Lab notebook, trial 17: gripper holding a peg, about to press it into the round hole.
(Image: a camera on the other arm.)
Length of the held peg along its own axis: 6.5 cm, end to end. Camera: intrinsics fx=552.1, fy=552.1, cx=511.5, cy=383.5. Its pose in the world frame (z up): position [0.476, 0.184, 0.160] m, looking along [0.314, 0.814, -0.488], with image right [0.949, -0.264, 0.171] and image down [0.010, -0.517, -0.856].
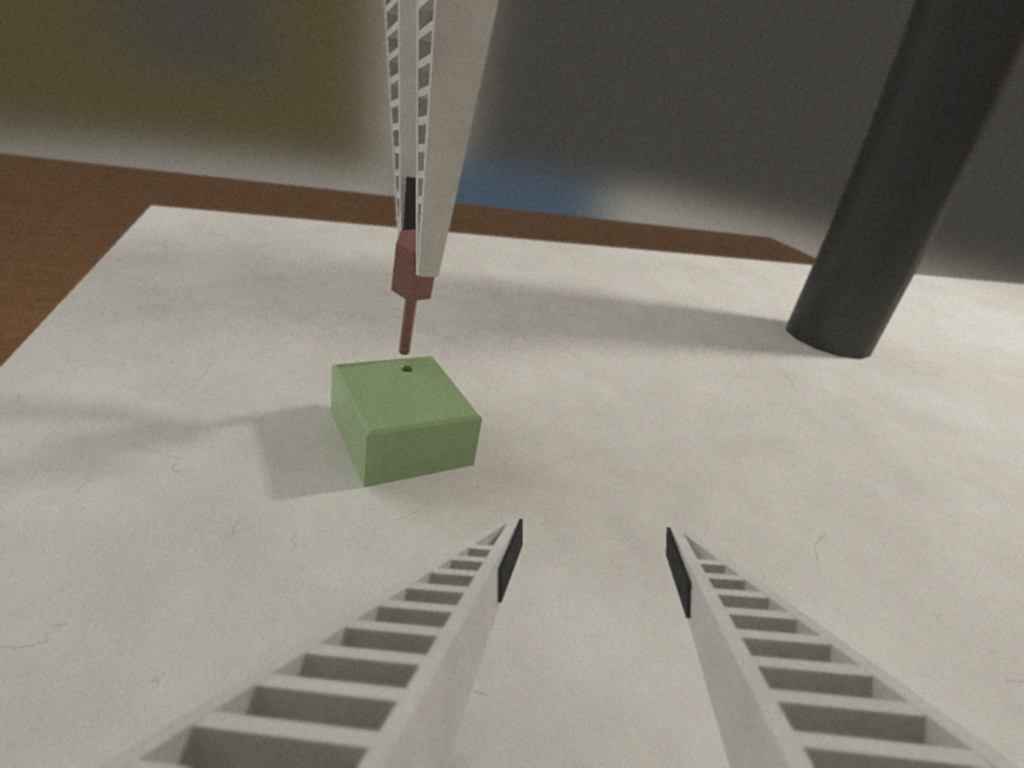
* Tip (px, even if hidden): (404, 351)
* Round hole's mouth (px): (406, 368)
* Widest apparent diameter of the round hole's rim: 13 px
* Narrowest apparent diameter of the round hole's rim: 6 px
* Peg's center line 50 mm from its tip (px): (415, 271)
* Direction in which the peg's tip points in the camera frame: [-0.24, 0.65, 0.72]
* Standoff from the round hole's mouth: 2.9 mm
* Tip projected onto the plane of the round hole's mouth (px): (403, 356)
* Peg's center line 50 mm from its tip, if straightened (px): (412, 253)
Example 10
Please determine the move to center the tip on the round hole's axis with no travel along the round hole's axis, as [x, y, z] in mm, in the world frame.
[0.3, -11.7, 0.0]
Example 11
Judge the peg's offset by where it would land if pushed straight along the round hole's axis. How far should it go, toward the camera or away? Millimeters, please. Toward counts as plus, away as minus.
+11.6 mm
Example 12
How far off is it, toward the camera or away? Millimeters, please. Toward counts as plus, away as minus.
-11.6 mm
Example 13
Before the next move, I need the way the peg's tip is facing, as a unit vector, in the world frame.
[0.01, 0.31, -0.95]
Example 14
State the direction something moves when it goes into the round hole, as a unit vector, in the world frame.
[0.00, 0.00, -1.00]
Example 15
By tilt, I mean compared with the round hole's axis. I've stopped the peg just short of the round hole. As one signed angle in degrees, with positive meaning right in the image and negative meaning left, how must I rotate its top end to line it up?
-2°
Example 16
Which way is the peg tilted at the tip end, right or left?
Left
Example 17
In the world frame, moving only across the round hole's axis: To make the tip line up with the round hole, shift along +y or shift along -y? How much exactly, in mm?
-y, 11.7 mm
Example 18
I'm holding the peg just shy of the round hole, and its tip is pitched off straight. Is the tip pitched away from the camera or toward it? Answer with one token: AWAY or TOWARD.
AWAY
